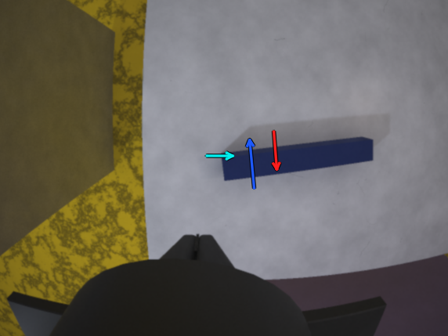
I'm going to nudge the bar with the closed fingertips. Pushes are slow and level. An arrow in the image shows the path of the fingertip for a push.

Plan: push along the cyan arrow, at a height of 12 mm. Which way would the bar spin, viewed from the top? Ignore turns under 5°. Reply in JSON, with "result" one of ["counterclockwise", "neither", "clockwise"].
{"result": "neither"}
